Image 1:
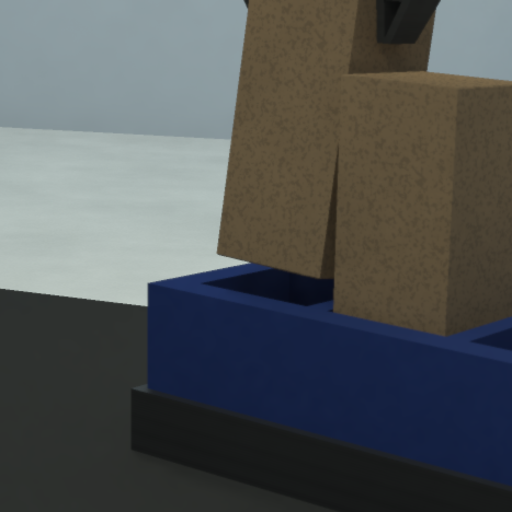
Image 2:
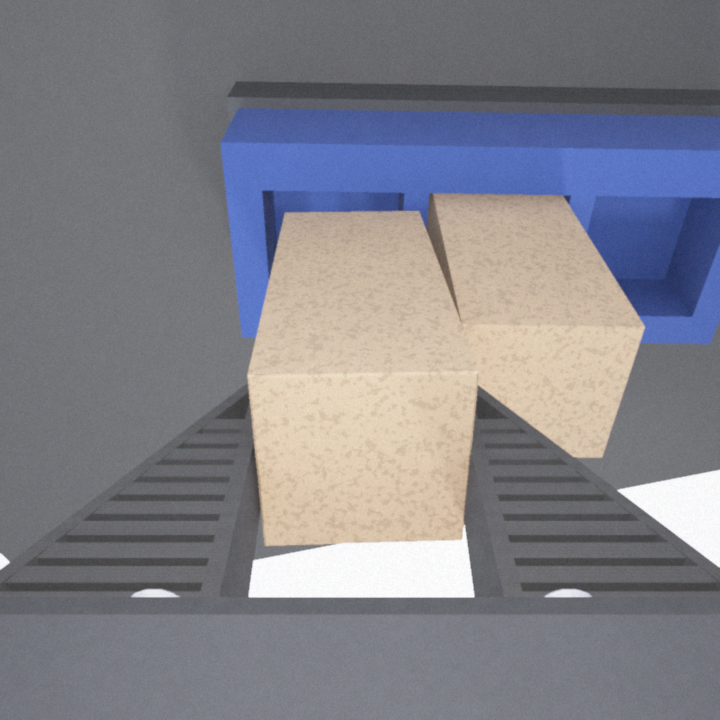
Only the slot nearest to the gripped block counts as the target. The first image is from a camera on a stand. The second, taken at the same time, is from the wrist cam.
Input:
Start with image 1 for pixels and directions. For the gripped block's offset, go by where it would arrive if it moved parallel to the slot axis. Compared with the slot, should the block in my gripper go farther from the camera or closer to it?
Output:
It should go farther from the camera.
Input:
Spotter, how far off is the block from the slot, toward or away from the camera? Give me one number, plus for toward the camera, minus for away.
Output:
+4.4 mm
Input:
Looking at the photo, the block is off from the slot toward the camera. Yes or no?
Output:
Yes
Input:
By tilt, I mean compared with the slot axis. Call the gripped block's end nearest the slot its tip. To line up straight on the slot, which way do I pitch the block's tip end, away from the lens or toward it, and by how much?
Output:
Away from the lens, 4°
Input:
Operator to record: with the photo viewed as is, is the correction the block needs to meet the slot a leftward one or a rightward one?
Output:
Leftward
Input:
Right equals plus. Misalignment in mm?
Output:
2.4 mm
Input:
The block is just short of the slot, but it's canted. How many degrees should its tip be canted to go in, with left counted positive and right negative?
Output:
-6°
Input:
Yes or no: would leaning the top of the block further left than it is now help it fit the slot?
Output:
yes
